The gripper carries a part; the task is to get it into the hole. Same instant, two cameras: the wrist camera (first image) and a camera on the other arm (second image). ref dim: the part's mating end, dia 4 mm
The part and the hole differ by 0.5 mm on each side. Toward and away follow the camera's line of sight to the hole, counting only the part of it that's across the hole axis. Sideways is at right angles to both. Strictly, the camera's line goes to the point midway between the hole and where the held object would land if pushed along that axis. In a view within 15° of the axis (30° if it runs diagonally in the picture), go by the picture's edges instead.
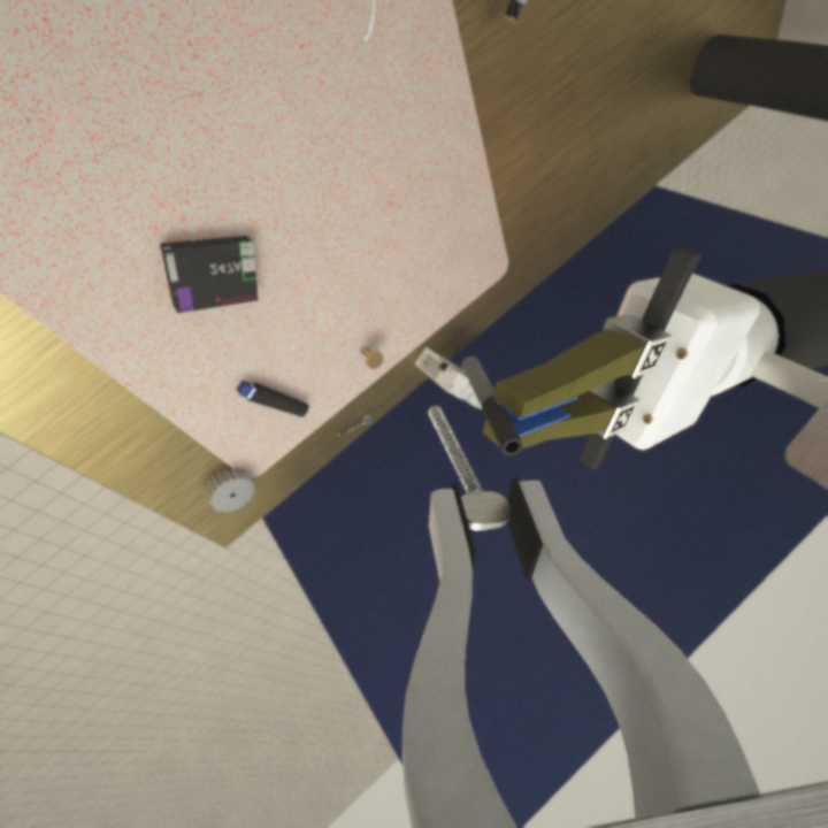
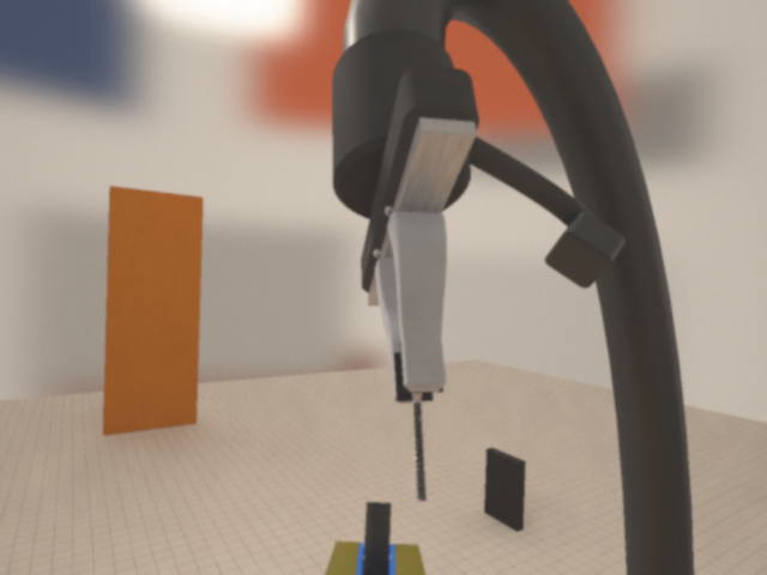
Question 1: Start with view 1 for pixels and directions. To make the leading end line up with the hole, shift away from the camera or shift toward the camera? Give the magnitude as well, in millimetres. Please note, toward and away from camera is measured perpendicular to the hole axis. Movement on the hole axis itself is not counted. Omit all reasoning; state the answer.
away, 28 mm

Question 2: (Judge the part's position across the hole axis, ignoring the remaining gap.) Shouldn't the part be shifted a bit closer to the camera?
No

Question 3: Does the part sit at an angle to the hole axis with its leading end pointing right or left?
left

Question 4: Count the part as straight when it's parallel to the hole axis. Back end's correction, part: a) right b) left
b

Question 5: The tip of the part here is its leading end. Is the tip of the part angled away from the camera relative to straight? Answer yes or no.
no
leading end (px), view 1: (434, 410)
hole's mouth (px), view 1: (512, 447)
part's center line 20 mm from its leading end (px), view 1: (457, 456)
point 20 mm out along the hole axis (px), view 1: (534, 489)
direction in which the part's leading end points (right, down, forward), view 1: [-0.29, -0.65, 0.70]
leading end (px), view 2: (421, 501)
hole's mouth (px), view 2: (378, 502)
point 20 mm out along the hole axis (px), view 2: (381, 431)
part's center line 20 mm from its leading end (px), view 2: (419, 441)
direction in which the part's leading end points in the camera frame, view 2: [0.03, 0.96, -0.29]
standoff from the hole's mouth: 1 mm
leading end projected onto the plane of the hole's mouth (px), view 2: (421, 504)
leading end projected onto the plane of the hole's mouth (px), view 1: (433, 408)

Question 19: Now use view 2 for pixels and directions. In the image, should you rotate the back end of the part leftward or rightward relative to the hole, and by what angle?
Rightward, 4°

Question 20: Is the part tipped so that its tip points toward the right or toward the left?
Its tip points toward the right.
